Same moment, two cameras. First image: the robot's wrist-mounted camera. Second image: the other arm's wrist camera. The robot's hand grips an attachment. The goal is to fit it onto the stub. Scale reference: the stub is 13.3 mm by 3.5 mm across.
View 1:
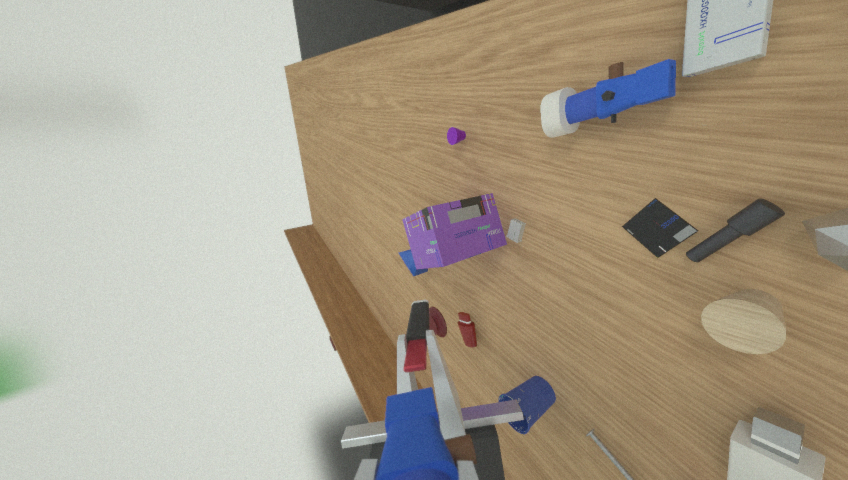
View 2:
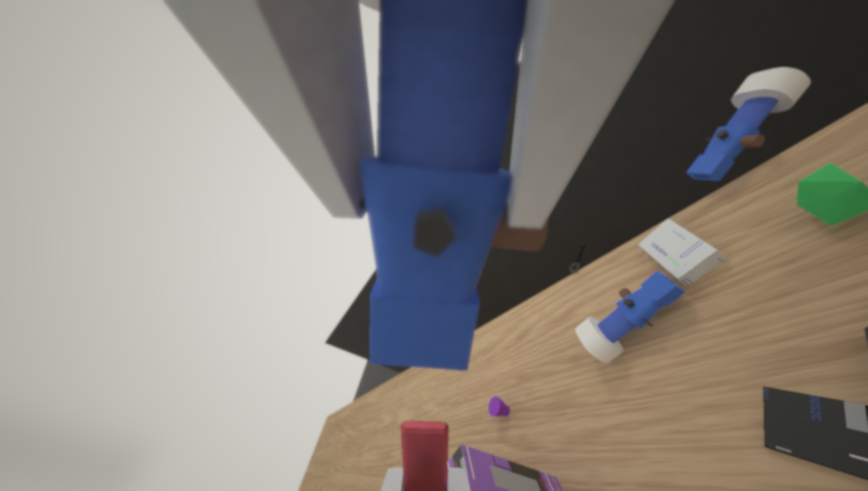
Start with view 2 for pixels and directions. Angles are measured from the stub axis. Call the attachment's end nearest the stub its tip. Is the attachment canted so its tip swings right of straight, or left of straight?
Left
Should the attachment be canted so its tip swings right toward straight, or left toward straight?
Right
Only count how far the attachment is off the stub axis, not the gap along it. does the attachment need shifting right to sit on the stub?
yes
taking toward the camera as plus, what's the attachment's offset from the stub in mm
+1.9 mm
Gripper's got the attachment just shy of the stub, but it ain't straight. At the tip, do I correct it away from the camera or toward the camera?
Toward
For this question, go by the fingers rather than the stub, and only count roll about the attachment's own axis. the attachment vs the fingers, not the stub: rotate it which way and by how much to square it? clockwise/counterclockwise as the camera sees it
clockwise, 10.0°
